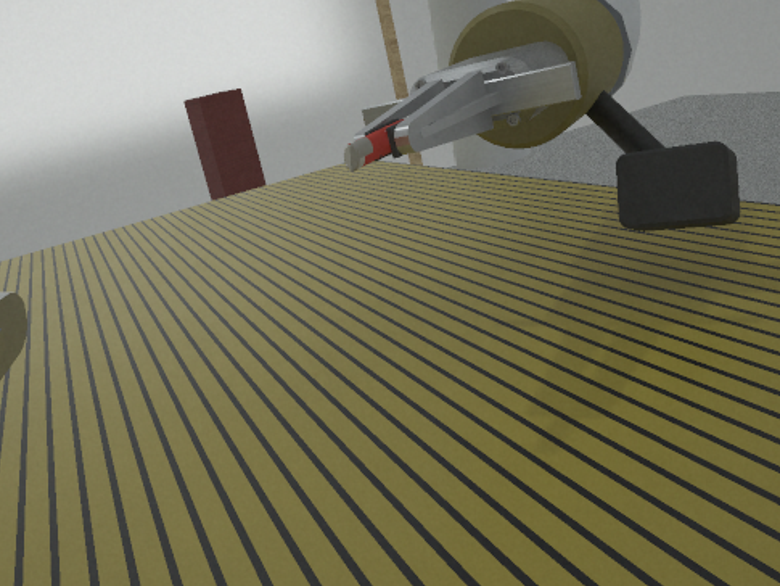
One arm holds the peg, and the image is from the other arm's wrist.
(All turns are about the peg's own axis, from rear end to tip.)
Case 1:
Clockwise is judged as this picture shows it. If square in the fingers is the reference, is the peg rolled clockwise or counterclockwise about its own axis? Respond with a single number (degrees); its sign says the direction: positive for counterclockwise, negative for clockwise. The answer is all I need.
-13
